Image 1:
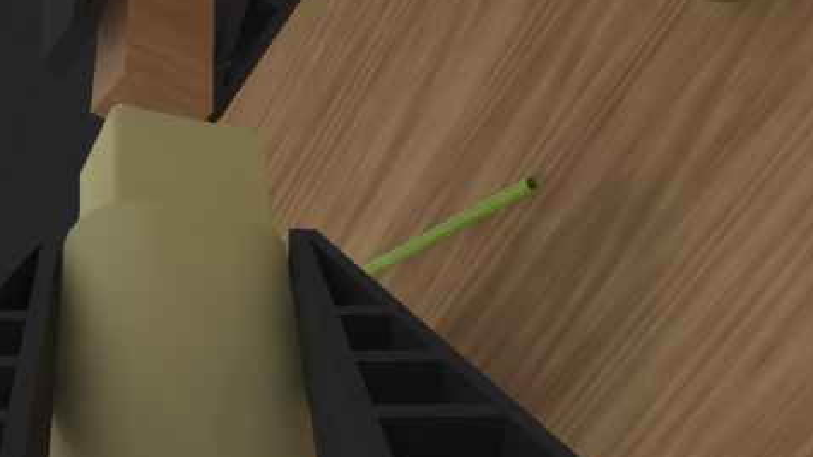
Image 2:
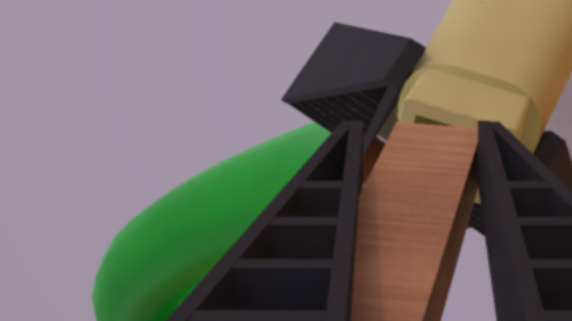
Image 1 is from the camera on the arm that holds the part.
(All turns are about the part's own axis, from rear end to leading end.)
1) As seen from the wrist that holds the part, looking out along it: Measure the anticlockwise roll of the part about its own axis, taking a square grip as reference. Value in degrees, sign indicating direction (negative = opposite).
-18.5
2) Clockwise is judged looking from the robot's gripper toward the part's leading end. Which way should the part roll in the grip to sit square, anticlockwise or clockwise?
anticlockwise
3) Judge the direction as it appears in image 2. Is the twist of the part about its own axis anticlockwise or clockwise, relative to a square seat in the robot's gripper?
anticlockwise
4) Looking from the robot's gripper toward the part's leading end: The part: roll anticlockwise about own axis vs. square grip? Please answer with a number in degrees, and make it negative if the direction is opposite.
-18.5
